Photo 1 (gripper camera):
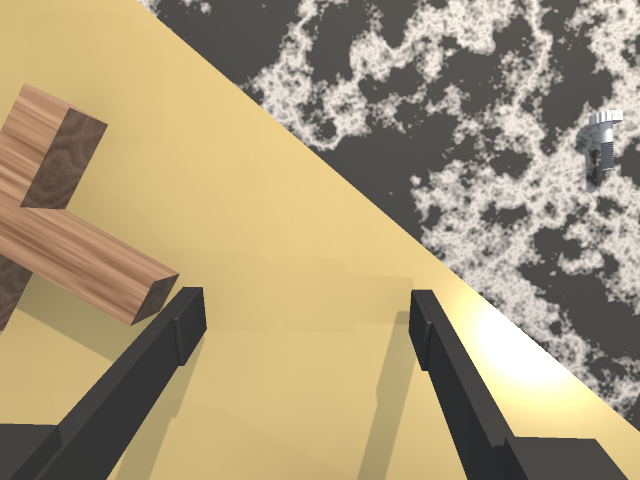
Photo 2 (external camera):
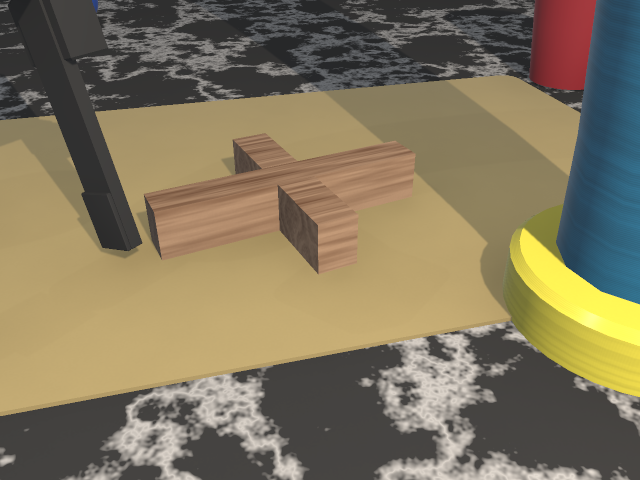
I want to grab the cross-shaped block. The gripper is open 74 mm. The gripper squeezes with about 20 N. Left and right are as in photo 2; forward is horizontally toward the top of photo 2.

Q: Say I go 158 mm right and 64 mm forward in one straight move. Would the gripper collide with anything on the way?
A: Yes.
